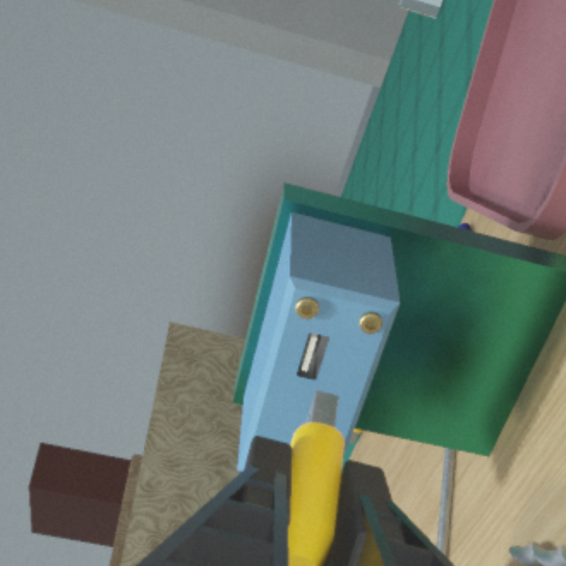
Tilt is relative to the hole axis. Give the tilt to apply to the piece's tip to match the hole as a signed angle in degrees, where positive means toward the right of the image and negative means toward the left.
-6°

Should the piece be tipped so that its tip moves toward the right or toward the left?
Its tip should move toward the left.

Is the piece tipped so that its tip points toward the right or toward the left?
Its tip points toward the right.

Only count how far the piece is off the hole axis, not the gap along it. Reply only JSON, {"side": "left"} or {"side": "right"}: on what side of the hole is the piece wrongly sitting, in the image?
{"side": "right"}

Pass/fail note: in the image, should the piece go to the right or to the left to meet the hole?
To the left

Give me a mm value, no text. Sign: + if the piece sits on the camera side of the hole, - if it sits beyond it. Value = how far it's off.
15.0

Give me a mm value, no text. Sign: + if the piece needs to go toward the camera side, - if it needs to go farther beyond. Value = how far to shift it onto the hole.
-15.0
